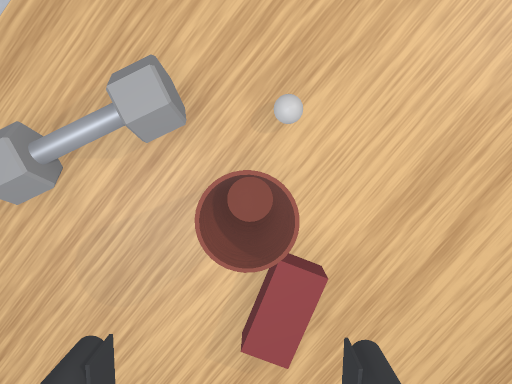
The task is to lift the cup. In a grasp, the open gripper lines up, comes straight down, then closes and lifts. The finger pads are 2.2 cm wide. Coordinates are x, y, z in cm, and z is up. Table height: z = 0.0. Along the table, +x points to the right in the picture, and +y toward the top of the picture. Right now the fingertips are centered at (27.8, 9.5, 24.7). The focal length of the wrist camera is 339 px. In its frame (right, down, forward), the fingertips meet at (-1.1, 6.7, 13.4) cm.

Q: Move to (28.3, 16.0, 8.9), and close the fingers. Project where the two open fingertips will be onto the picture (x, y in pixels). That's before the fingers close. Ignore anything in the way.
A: (195, 167) and (304, 168)

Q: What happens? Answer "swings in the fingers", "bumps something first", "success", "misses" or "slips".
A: slips
